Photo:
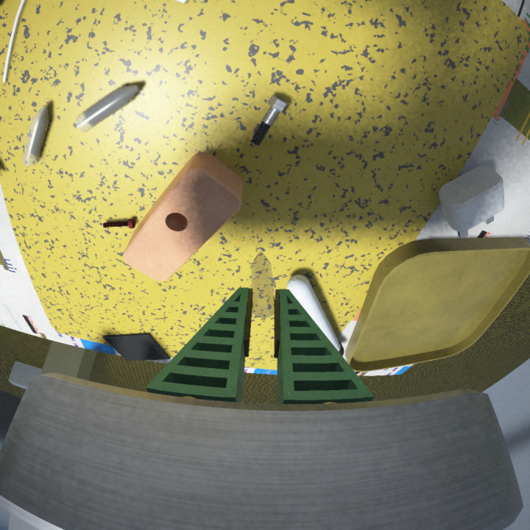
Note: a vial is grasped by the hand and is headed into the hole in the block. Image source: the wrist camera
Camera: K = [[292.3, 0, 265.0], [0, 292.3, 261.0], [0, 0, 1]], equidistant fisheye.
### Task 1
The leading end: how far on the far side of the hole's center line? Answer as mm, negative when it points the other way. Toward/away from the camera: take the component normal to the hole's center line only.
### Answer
7.4

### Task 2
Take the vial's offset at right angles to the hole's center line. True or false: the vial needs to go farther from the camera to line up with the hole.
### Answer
False

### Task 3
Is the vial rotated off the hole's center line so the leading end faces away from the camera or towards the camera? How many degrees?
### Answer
Towards, 0.8 degrees

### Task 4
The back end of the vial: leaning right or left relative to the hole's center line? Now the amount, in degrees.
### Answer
Right, 0.9 degrees

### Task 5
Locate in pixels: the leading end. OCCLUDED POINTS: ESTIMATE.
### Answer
[260, 253]

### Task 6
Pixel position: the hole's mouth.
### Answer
[176, 222]

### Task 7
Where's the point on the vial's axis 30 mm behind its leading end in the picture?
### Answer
[263, 301]

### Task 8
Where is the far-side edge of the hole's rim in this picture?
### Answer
[176, 231]

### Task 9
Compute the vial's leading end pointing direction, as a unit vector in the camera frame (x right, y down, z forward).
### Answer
[-0.05, -0.71, 0.71]

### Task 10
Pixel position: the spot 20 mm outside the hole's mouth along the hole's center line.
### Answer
[168, 249]

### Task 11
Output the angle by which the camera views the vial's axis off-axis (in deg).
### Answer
43.4 degrees

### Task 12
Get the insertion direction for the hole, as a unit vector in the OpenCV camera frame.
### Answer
[-0.04, -0.69, 0.72]

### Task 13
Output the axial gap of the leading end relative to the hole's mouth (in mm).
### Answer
7.2 mm

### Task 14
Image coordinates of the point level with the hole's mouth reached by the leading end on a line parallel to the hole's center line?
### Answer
[260, 244]

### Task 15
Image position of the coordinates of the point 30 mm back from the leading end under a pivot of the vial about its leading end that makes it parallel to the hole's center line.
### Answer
[262, 301]
